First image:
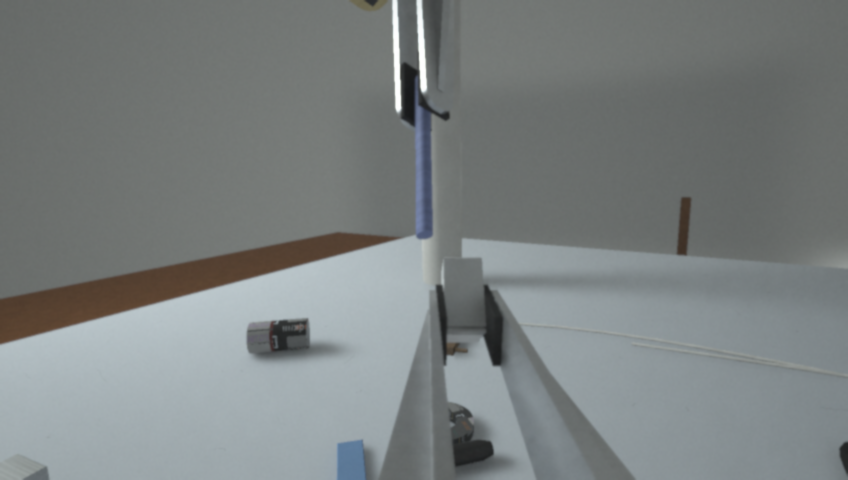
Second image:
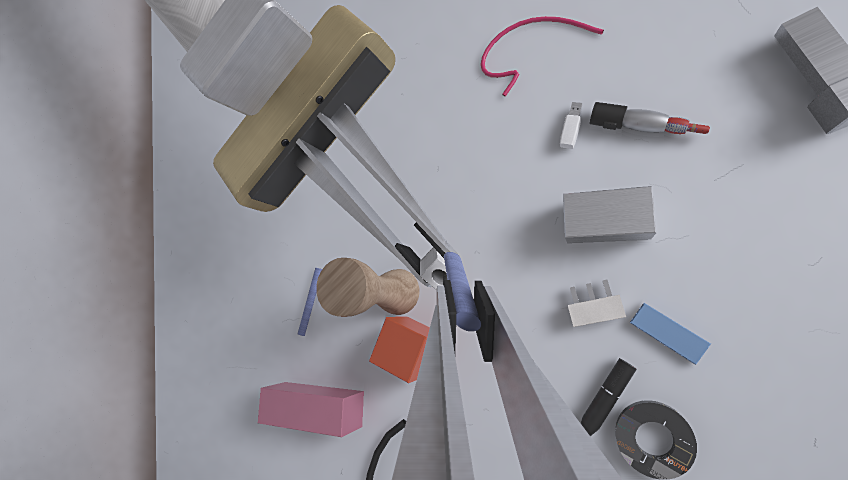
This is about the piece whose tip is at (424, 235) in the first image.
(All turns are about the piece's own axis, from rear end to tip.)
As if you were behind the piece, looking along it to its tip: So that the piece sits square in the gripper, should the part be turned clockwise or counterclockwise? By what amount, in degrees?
counterclockwise, 24°
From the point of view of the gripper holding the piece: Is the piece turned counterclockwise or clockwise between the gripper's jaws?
clockwise
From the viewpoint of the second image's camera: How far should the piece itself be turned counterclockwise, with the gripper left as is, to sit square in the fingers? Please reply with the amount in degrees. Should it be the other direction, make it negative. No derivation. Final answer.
+24
